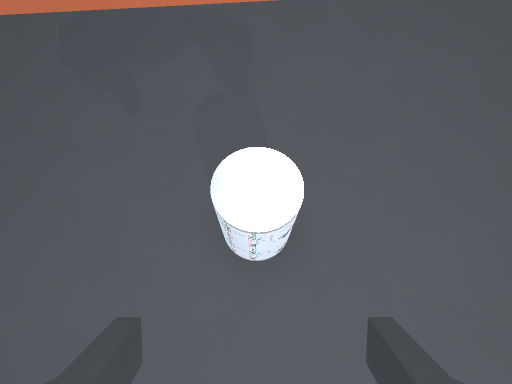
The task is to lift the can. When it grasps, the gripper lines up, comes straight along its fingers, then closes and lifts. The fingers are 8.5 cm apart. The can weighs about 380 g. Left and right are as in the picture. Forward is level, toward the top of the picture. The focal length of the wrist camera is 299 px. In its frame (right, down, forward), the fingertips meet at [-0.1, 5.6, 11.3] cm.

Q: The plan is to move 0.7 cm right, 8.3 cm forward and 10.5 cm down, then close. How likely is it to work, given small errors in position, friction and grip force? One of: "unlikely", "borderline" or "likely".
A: borderline

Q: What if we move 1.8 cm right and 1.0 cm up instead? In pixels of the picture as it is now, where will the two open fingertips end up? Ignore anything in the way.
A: [184, 342] and [429, 342]

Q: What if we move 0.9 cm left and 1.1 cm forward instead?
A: [124, 308] and [340, 309]
